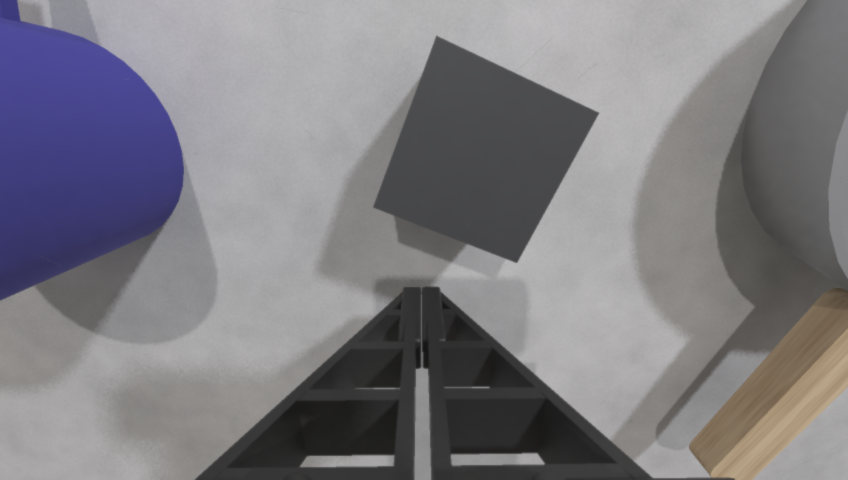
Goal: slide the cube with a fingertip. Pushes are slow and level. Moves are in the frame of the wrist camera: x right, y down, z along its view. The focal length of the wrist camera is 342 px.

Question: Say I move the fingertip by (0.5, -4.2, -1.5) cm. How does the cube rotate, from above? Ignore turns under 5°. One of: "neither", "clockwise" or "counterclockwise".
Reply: clockwise

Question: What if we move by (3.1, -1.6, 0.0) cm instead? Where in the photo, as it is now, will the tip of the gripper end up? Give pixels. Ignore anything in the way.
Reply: (505, 255)

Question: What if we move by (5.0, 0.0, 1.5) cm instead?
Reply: (542, 292)

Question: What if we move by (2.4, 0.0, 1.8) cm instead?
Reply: (478, 291)

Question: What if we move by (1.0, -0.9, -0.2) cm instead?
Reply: (450, 273)

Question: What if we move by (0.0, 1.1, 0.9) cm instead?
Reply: (421, 322)

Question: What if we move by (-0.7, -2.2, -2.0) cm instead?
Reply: (400, 237)

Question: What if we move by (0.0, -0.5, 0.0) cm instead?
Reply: (421, 285)
